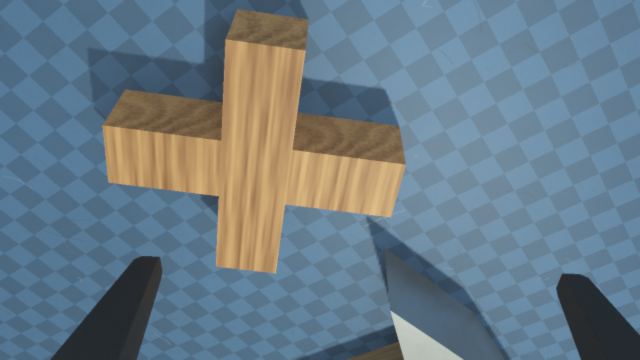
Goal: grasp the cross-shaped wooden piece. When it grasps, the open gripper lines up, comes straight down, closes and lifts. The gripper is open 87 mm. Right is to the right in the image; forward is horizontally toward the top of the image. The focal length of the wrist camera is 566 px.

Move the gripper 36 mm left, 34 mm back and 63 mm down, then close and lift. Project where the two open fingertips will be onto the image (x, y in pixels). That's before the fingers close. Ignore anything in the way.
(118, 202) and (370, 212)

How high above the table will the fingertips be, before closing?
6 mm

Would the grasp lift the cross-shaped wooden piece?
Yes

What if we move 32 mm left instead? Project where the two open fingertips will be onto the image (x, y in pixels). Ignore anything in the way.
(17, 262) and (413, 278)

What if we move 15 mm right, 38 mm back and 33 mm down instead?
(258, 277) and (543, 289)

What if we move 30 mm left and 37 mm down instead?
(84, 165) and (405, 179)
